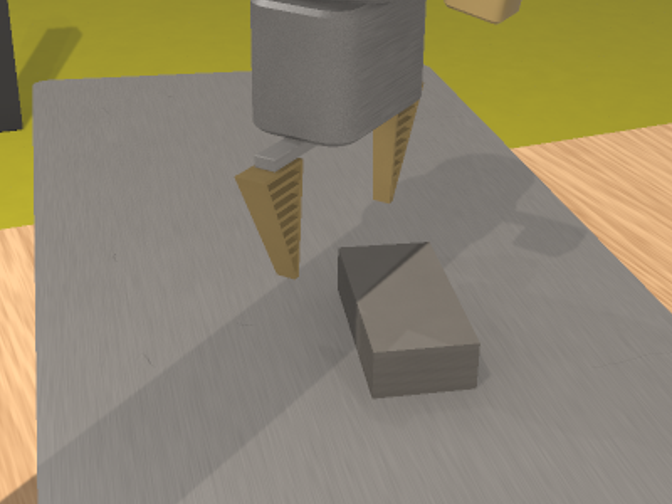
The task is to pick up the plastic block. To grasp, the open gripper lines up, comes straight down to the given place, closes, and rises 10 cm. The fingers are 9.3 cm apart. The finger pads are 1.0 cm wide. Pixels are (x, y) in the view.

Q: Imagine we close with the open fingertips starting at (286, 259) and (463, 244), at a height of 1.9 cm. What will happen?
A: It's held firmly, and lifts cleanly.
